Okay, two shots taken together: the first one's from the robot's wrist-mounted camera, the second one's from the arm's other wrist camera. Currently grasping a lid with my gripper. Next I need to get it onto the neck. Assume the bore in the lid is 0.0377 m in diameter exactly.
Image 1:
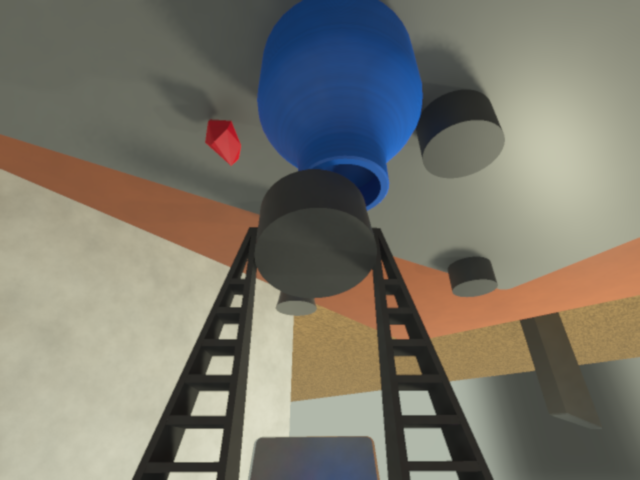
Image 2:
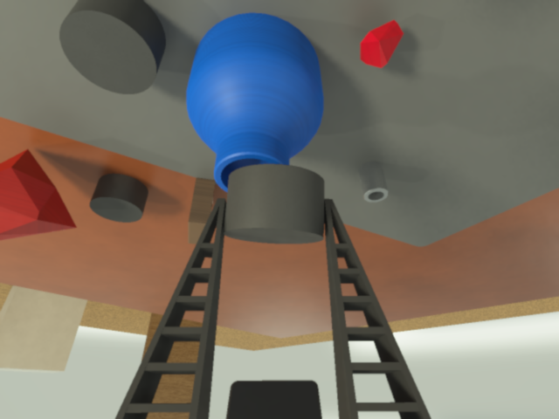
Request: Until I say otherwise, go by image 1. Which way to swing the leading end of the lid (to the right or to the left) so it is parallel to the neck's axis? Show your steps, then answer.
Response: Leading end at (313, 215)
20 mm back along its center line: (315, 248)
If it were straight, that would be at (312, 259)
The difference has a component of 3.4 px to the right
At about 2.74 px/mm, that's 3.4 / 2.74 = 1.2 mm
Its back end leans asin(1.2 / 20) = 3° that way, so its leading end points to the left
Answer: Right

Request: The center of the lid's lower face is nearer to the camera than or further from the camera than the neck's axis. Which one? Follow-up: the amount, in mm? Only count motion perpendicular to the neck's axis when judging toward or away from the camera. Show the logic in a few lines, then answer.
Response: Image 1: leading end at (313, 215), neck at (343, 190)
Image 2: leading end at (276, 181), neck at (252, 179)
Let g be the gap along the axis, d the offset away from image 1's camera, and s the offset to the right in image 1
s ≈ -12.0 mm
In image 1 it looks 9.3 mm out along the axis: 0.77 g + 0.64 d + 0.04 s = 9.3
In image 2 it looks 0.5 mm out along the axis: 0.79 g - 0.6 d + 0.09 s = 0.5
Solving: g = 7.1 mm, d = 6.7 mm
Answer: 6.7 mm further

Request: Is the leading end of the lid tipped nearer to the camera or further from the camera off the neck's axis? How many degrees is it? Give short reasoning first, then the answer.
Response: If it were straight, the lid would be seen about 54° from end-on
It's seen about 36° from end-on
Its back end leans 54 - 36 = 18° nearer to the camera, so its leading end points further from the camera
Answer: 18° further

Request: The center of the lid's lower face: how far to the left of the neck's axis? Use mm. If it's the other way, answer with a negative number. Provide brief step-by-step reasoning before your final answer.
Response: Leading end at (313, 215), neck at (343, 190)
Gap along the axis ≈ 7.1 mm
Pushed straight on, it lands at (313, 201)
Its miss has a component of 29.8 px to the left
Scale that way ≈ 2.48 px/mm
Offset = 29.8 / 2.48 = 12.0 mm
Answer: +12.0

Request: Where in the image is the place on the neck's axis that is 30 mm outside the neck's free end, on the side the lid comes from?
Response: (346, 256)

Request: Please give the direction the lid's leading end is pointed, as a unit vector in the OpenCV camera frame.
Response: [-0.06, -0.64, 0.77]

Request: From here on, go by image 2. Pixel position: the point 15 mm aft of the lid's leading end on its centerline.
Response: (274, 214)

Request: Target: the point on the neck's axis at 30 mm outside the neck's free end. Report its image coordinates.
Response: (249, 235)

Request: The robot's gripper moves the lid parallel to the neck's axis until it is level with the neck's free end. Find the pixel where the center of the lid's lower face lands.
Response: (276, 169)
